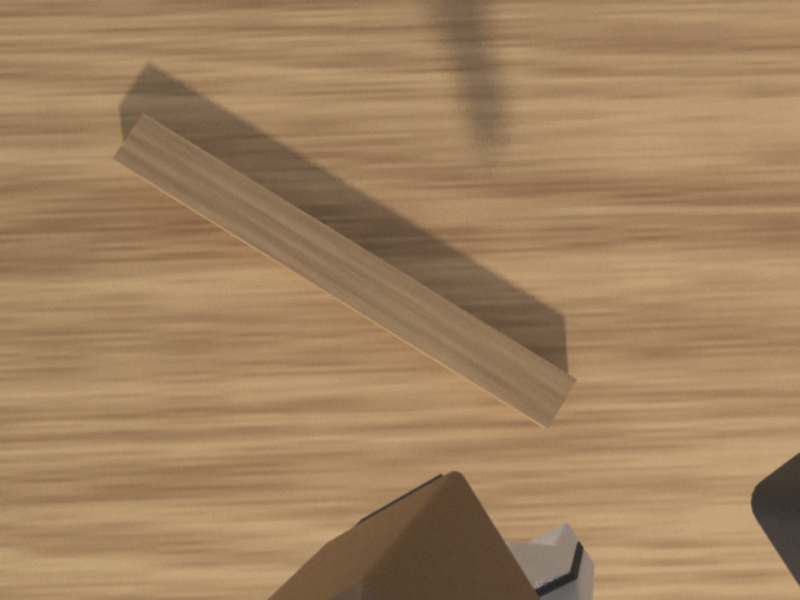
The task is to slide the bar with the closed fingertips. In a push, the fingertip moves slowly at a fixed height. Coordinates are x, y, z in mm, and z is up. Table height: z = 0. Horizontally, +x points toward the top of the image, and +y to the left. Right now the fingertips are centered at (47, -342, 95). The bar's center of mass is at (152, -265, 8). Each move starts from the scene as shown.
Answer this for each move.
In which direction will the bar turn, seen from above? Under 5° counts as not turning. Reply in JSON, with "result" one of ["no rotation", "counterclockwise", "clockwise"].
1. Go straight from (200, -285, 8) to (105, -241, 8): {"result": "counterclockwise"}
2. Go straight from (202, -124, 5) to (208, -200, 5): {"result": "clockwise"}
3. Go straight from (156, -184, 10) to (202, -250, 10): {"result": "clockwise"}
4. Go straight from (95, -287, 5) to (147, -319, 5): {"result": "counterclockwise"}
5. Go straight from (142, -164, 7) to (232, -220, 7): {"result": "clockwise"}
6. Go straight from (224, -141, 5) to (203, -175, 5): {"result": "no rotation"}
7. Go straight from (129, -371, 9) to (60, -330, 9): {"result": "clockwise"}
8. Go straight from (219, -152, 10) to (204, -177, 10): {"result": "no rotation"}
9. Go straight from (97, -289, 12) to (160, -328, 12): {"result": "counterclockwise"}
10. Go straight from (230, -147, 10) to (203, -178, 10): {"result": "no rotation"}
